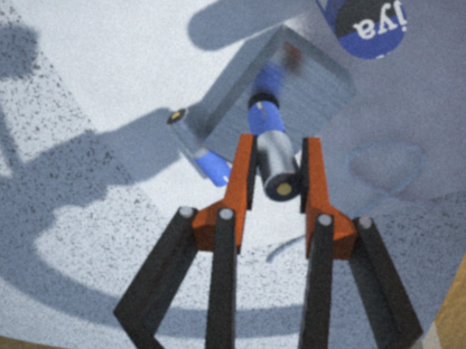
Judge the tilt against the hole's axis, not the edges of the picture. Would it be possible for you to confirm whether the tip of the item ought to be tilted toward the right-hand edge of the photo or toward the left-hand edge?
It ought to be tilted toward the right-hand edge.

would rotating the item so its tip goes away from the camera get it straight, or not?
no
